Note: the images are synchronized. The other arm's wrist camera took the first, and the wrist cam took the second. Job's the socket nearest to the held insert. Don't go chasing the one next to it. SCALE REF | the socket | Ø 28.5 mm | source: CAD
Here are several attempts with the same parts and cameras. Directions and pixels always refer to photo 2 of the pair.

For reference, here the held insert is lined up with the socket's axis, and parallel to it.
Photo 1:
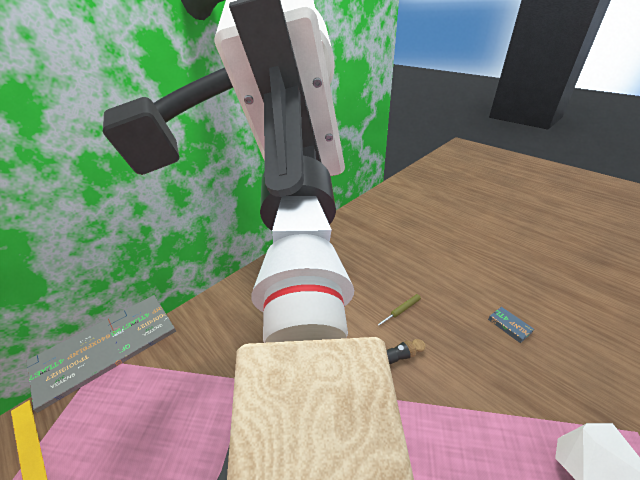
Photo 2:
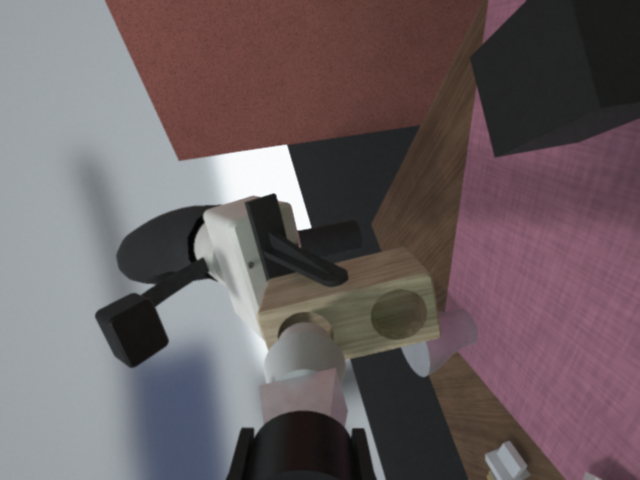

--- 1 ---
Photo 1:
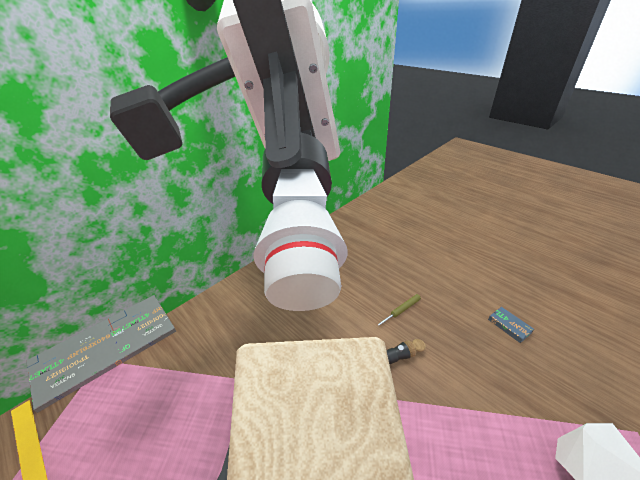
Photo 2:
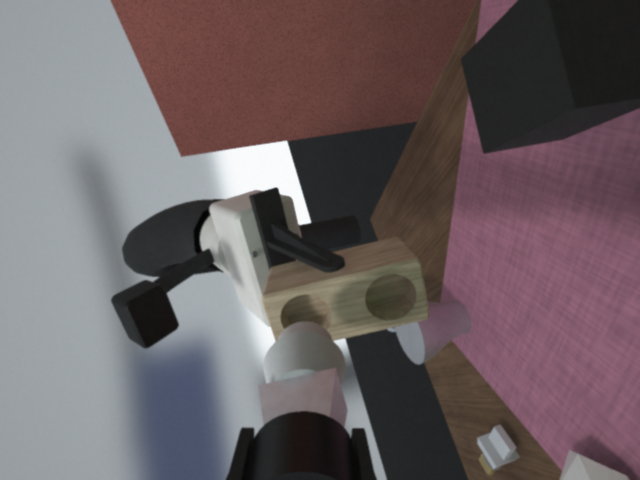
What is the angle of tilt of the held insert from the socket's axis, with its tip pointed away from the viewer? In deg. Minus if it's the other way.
0

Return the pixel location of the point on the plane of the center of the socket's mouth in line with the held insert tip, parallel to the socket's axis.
(305, 317)

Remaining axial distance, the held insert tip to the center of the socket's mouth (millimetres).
24.9 mm
